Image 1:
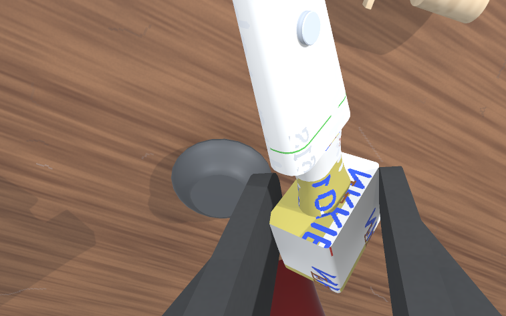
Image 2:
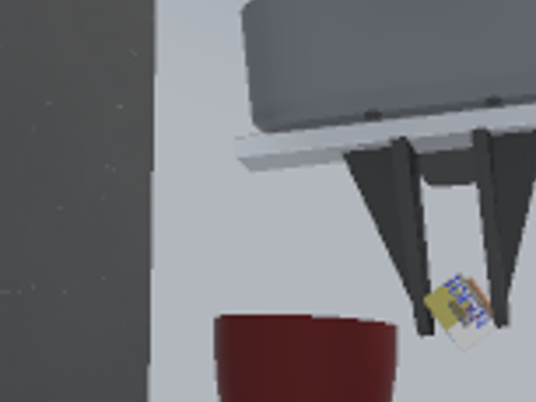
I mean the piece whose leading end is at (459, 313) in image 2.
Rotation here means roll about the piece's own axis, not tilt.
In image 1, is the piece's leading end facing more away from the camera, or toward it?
away
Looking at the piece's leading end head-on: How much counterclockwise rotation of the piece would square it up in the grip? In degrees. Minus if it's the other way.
-29
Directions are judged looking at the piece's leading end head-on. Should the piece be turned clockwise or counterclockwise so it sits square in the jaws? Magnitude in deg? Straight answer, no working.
clockwise, 29 deg
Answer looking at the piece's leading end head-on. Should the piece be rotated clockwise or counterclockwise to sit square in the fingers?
clockwise
